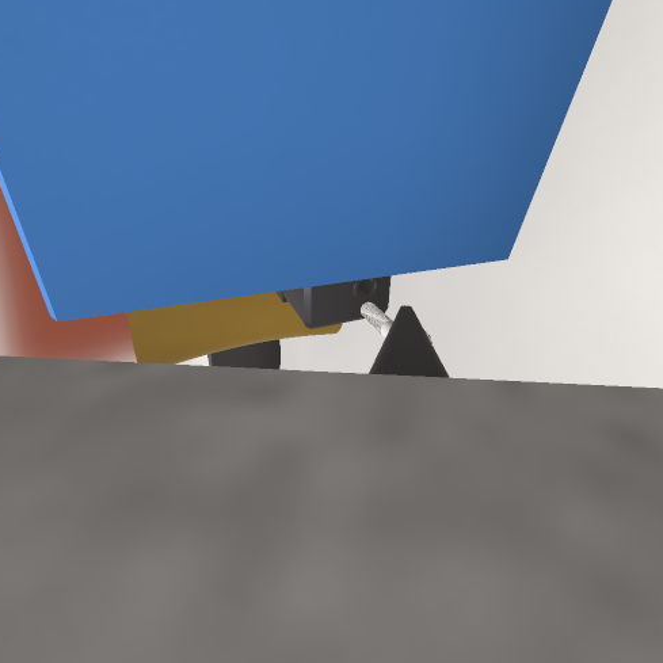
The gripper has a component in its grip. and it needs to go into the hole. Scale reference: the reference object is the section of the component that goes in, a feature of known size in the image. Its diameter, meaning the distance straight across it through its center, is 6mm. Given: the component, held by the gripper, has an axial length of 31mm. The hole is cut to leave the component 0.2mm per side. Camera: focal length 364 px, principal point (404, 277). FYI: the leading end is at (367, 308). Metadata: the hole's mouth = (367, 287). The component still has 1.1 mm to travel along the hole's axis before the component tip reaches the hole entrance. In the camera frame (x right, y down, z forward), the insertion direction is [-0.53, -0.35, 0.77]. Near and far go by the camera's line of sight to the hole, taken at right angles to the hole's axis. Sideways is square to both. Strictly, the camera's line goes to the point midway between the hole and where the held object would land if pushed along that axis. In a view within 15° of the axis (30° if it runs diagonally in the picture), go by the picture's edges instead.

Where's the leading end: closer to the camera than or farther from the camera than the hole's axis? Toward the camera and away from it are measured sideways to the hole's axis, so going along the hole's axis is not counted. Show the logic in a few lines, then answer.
Leading end at (367, 308), hole at (367, 287)
Gap along the axis ≈ 1.1 mm
Pushed straight in, it lands at (365, 307)
Its miss has a component of 12.6 px farther from the camera
Scale that way ≈ 2.19 px/mm
Offset = 12.6 / 2.19 = 5.8 mm
So: farther
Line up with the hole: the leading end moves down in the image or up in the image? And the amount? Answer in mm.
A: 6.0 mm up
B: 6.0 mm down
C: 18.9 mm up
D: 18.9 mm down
A
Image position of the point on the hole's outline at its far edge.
(372, 291)
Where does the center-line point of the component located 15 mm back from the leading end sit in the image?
(387, 327)
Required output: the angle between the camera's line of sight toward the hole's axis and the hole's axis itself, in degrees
36°
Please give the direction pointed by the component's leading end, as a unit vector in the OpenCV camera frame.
[-0.52, -0.35, 0.78]
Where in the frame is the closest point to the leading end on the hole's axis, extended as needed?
(368, 288)
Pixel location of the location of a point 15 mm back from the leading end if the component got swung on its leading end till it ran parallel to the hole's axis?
(387, 327)
